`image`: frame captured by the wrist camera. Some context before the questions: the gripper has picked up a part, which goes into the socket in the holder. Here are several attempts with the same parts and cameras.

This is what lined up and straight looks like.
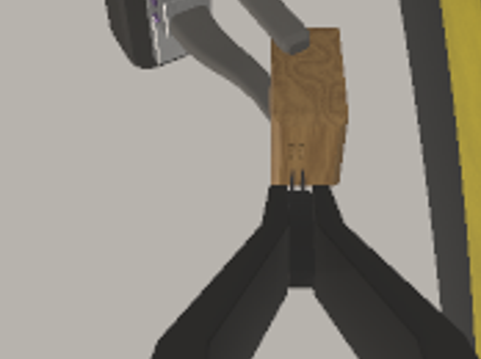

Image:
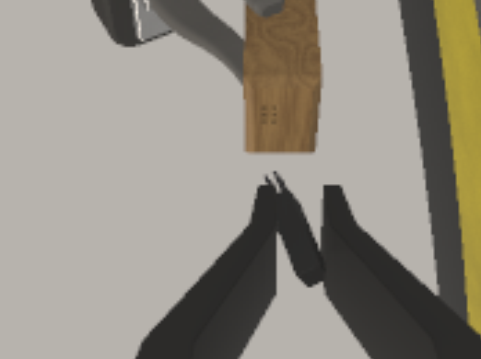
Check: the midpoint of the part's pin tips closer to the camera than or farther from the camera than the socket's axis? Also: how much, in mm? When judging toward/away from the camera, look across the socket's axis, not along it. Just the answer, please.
Farther, 10.2 mm
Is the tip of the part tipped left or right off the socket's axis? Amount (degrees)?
Left, 18°
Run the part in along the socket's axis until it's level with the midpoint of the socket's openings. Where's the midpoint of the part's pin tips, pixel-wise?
(273, 141)
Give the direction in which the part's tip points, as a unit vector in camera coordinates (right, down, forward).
[-0.30, -0.72, 0.63]

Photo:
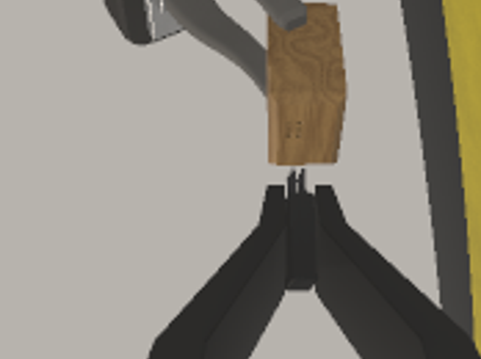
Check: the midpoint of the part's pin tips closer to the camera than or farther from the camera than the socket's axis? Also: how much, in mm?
Farther, 4.2 mm
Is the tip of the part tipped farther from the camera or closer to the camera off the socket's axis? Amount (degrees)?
Closer, 6°
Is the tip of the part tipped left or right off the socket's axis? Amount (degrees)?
Left, 1°
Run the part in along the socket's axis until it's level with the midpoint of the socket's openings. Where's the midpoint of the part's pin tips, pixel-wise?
(294, 139)
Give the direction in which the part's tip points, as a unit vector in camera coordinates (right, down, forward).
[-0.03, -0.84, 0.54]

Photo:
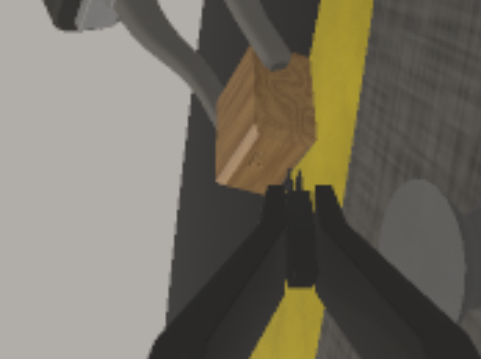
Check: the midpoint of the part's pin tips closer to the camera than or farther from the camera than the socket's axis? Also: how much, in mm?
Closer, 15.0 mm
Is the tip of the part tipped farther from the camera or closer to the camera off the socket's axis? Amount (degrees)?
Closer, 1°
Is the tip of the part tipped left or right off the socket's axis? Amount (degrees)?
Left, 2°
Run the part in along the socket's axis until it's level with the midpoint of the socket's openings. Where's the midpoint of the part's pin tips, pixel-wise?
(289, 124)
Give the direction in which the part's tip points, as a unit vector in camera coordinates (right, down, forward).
[-0.06, -0.77, 0.63]

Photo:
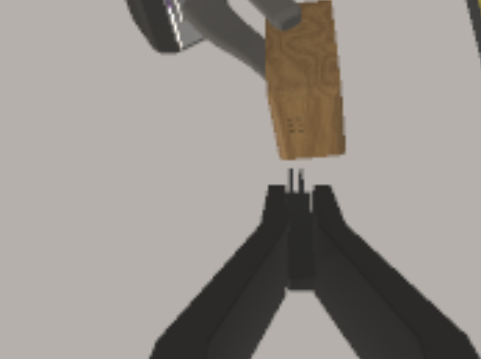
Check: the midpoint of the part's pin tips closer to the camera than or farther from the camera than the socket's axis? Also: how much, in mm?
Closer, 1.1 mm
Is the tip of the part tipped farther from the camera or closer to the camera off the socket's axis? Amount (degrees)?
Closer, 6°
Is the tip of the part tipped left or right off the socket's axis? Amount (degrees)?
Left, 1°
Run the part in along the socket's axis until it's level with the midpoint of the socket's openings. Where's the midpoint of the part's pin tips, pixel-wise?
(293, 123)
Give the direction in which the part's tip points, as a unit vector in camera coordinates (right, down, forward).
[-0.03, -0.84, 0.54]

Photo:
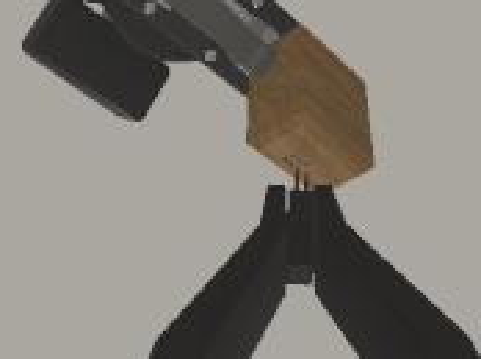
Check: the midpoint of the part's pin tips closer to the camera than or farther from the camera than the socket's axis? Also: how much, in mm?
Farther, 1.5 mm
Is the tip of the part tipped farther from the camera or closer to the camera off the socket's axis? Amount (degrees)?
Farther, 5°
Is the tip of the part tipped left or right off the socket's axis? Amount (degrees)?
Right, 2°
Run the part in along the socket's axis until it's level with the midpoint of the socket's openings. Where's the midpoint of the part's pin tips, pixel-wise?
(300, 165)
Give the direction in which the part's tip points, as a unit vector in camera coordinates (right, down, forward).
[0.05, -0.68, 0.73]

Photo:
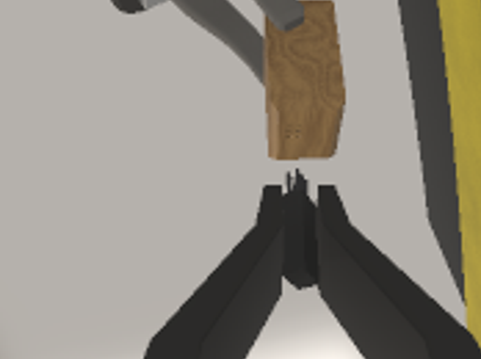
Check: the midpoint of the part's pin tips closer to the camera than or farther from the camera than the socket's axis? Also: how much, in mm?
Farther, 0.1 mm
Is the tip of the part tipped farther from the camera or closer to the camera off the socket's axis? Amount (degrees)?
Farther, 10°
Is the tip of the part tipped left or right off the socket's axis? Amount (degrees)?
Right, 2°
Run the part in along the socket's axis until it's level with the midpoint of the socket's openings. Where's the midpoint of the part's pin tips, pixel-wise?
(294, 131)
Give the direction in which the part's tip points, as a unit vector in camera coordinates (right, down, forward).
[0.00, -0.76, 0.65]

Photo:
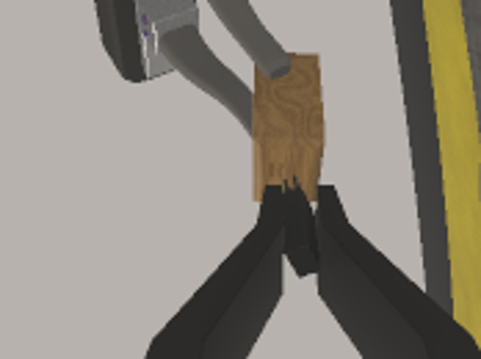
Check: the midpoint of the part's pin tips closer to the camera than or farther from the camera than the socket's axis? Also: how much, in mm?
Closer, 8.9 mm
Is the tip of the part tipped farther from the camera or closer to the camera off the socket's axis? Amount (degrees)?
Farther, 19°
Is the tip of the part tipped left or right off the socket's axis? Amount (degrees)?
Left, 3°
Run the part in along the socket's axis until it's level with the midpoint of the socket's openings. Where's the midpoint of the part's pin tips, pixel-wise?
(292, 150)
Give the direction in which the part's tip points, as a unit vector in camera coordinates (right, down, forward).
[-0.04, -0.51, 0.86]
